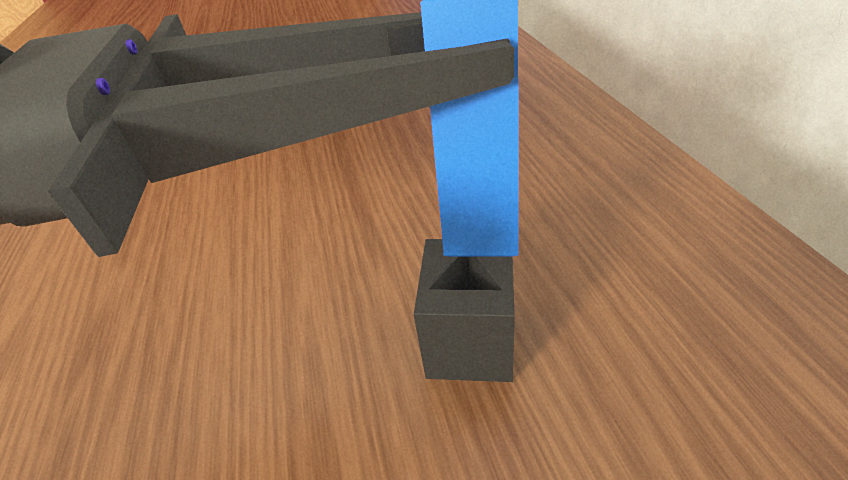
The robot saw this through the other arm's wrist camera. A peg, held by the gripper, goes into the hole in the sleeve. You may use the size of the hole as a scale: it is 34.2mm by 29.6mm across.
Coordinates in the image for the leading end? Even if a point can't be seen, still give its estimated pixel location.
(481, 246)

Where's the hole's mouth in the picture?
(465, 273)

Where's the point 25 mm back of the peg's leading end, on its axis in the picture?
(479, 196)

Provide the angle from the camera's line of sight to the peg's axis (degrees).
59

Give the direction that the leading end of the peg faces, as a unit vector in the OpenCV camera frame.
[0.10, 0.86, 0.50]

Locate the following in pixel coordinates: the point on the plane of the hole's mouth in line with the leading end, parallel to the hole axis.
(482, 272)

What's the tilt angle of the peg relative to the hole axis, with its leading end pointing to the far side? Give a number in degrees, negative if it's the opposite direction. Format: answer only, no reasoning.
-12

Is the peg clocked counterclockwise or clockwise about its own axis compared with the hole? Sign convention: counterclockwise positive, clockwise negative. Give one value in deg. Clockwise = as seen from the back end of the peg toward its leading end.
-1

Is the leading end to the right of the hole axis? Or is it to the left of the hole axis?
Right

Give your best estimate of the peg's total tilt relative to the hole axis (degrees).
12
